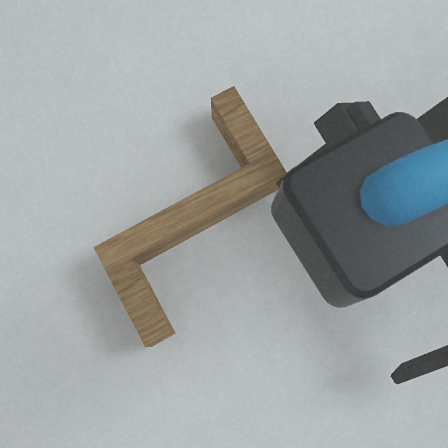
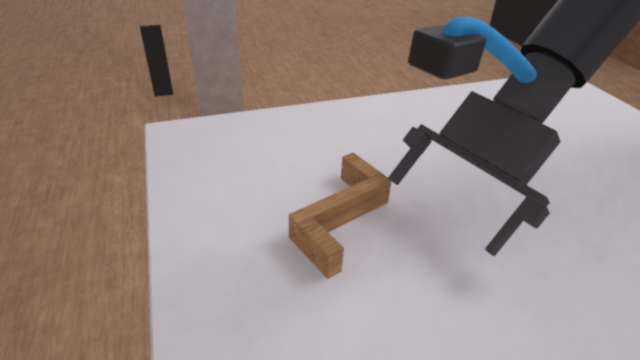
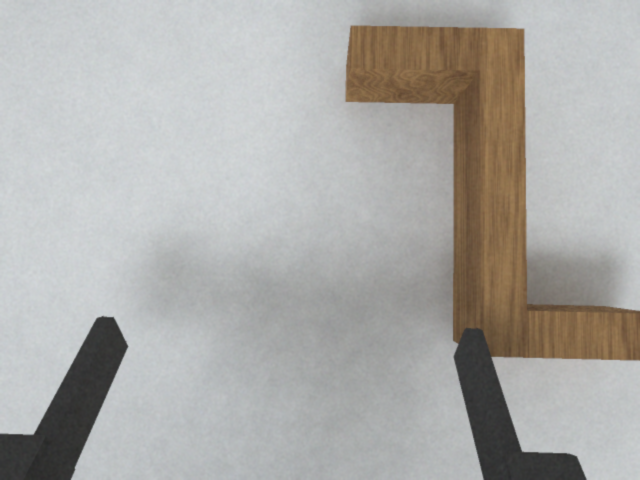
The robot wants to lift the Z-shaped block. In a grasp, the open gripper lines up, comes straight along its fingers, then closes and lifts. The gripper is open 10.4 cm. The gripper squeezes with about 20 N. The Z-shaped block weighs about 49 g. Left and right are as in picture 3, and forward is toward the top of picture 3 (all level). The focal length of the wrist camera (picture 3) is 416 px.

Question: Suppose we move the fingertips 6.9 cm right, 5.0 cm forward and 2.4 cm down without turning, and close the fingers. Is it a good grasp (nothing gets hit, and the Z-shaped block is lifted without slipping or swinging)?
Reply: Yes.

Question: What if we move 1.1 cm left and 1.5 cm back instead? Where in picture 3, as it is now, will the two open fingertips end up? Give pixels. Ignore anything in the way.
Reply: (86, 379) and (421, 391)

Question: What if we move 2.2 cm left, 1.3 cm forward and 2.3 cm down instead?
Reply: (96, 284) and (376, 292)

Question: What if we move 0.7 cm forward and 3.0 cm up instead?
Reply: (65, 320) and (496, 333)

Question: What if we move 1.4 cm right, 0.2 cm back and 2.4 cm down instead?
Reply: (192, 324) and (474, 333)

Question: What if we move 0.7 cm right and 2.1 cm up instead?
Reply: (110, 341) and (508, 353)
